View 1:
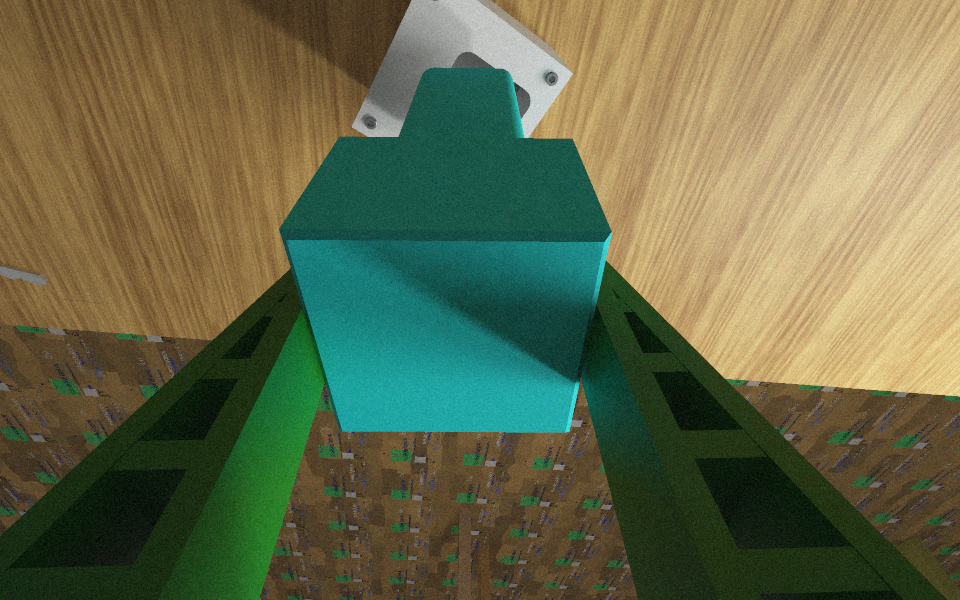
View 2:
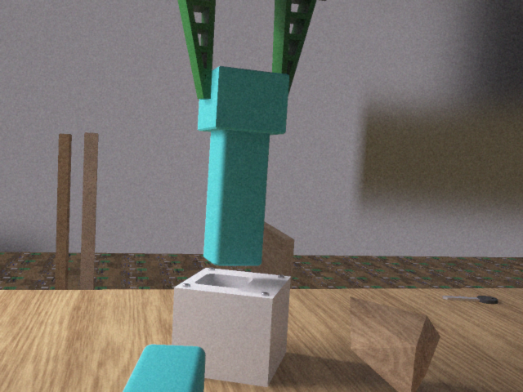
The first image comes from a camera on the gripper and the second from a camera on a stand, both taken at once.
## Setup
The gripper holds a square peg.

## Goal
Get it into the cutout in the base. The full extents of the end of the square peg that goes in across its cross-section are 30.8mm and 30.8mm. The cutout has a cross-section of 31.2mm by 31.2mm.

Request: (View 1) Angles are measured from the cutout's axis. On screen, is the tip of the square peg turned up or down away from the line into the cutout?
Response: up
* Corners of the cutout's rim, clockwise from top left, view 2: [192, 283], [208, 273], [254, 277], [242, 289]
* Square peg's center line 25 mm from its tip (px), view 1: [465, 141]
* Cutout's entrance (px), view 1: [477, 110]
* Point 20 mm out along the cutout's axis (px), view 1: [478, 127]
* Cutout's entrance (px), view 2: [224, 280]
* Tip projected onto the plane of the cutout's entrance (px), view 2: [230, 281]
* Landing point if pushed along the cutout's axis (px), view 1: [467, 105]
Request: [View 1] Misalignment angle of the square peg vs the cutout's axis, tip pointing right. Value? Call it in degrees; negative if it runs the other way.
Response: +1.2
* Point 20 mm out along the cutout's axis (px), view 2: [226, 249]
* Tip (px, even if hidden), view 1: [467, 115]
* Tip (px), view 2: [231, 261]
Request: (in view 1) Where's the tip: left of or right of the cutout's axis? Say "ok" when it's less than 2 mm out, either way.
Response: Left
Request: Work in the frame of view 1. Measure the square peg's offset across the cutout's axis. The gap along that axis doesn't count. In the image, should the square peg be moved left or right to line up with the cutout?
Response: Right
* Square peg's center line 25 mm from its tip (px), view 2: [234, 221]
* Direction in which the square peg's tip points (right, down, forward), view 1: [0.00, -0.63, 0.78]
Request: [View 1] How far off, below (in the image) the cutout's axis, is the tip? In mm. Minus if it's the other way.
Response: -2.0
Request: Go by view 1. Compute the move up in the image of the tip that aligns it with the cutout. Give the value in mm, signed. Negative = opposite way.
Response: -2.0
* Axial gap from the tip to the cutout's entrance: 12.4 mm
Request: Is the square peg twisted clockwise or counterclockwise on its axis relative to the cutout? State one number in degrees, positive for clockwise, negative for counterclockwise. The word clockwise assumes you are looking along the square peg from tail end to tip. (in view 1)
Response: -32.5
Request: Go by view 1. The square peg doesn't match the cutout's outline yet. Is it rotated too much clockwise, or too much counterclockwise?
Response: It's rotated too much counterclockwise.
